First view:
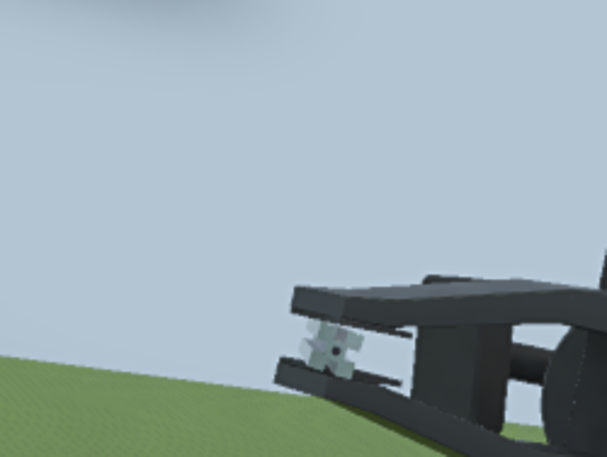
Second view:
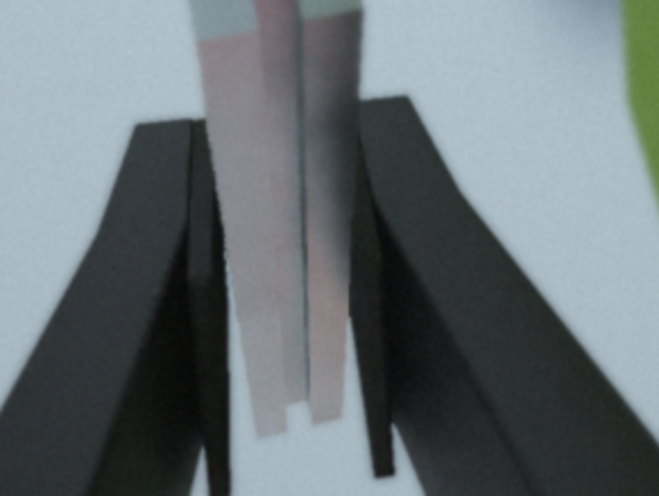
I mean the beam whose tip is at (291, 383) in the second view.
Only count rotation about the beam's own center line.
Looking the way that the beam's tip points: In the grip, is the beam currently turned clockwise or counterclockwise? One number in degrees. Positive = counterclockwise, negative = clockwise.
6
